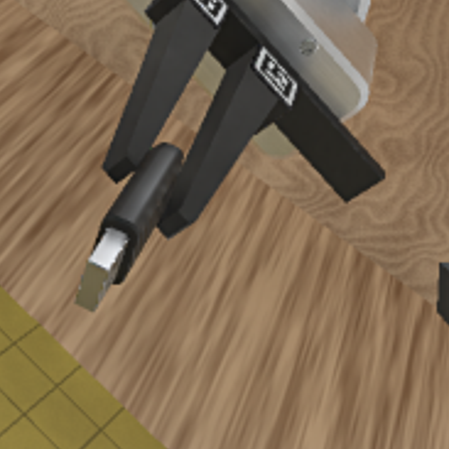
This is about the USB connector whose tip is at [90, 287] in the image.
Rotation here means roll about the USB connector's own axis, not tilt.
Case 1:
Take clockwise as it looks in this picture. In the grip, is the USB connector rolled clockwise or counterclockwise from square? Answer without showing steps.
counterclockwise

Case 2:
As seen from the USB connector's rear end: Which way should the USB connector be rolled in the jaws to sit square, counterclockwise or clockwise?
counterclockwise

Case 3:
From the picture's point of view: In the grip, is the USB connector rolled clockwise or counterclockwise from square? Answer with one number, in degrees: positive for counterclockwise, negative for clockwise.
29
